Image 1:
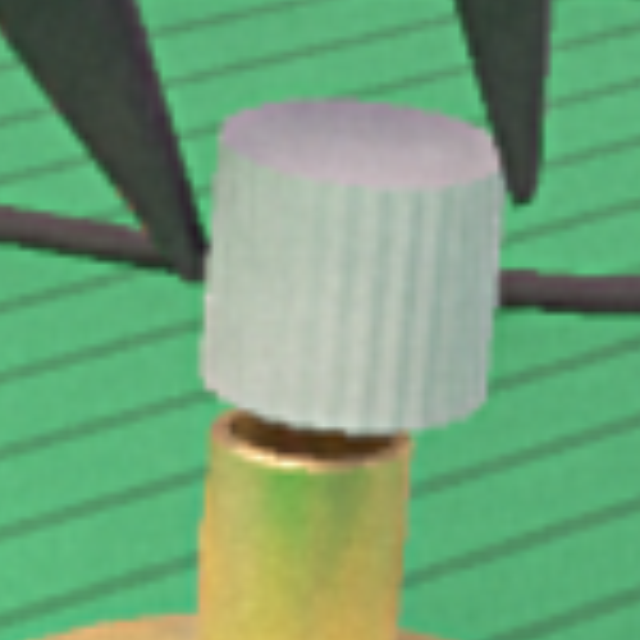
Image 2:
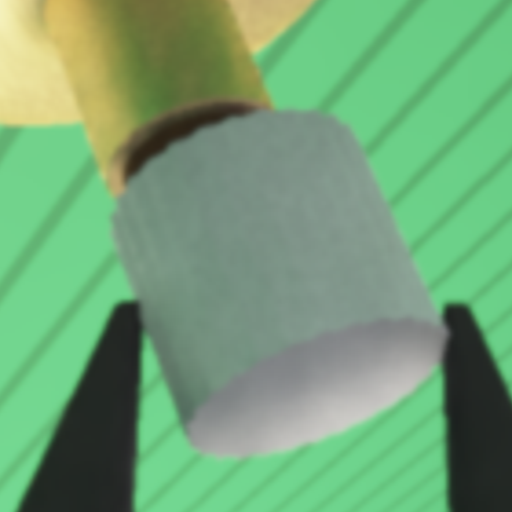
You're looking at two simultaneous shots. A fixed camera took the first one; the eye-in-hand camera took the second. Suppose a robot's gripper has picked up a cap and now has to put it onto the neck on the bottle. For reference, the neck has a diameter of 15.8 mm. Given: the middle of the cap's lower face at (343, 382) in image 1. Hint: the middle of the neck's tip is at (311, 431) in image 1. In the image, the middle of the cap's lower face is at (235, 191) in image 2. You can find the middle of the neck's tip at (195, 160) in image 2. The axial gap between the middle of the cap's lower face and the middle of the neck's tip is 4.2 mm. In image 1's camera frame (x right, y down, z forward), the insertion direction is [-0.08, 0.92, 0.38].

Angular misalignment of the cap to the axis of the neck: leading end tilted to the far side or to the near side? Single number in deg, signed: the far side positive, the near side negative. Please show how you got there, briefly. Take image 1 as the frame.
If it were straight, the cap would be seen about 72° from end-on
It's seen about 70° from end-on
Its back end leans 72 - 70 = 2° to the near side, so its leading end points to the far side
Final answer: 2
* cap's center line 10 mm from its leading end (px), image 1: (353, 259)
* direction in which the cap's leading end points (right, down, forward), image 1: [-0.10, 0.91, 0.40]
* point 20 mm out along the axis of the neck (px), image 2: (275, 362)
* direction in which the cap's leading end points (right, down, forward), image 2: [-0.35, -0.86, 0.36]
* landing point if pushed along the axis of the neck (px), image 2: (219, 151)
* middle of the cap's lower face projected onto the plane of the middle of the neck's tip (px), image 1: (339, 433)
